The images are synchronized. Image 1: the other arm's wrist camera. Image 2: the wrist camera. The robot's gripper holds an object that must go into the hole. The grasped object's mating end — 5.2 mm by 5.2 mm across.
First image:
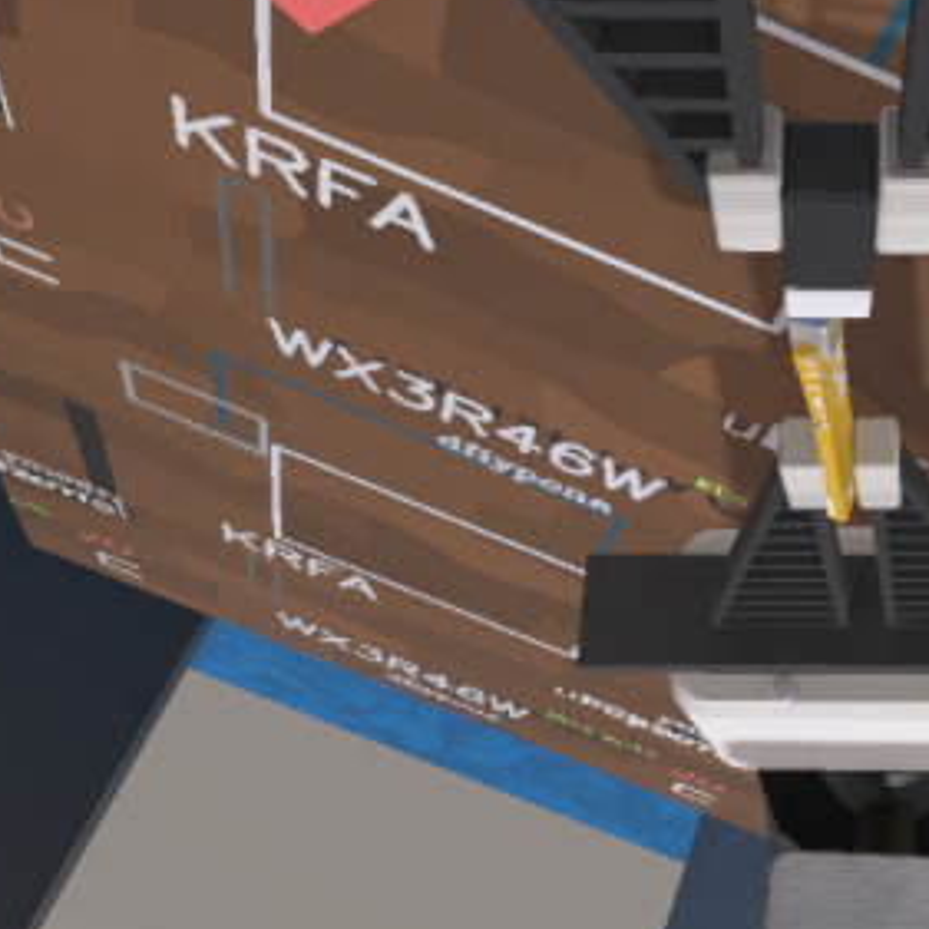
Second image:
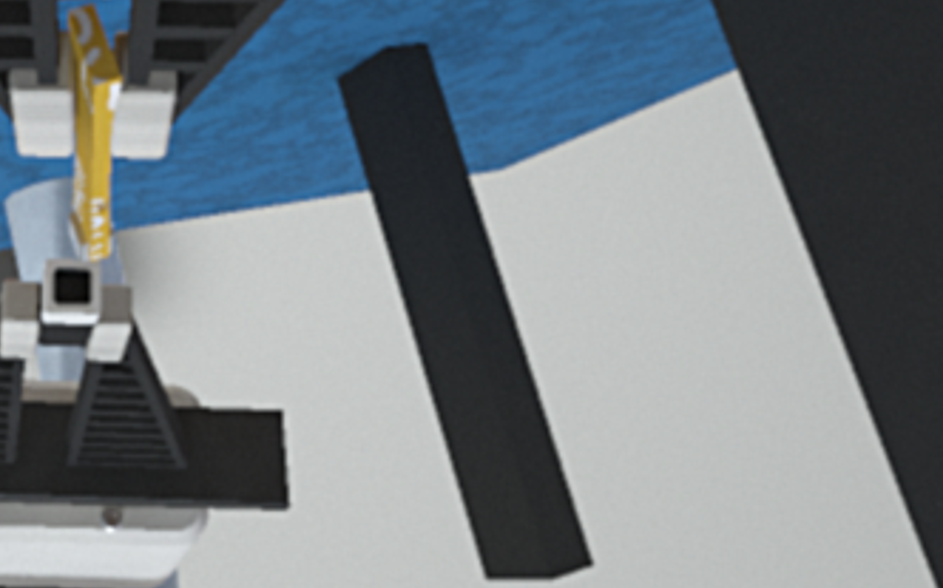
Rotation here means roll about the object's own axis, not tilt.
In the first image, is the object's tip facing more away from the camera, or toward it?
Toward

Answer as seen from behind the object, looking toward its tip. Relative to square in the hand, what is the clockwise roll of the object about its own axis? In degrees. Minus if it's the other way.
-19

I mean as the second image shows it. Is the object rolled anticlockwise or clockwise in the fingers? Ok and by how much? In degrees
19° anticlockwise

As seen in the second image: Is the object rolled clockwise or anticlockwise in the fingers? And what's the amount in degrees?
19° anticlockwise
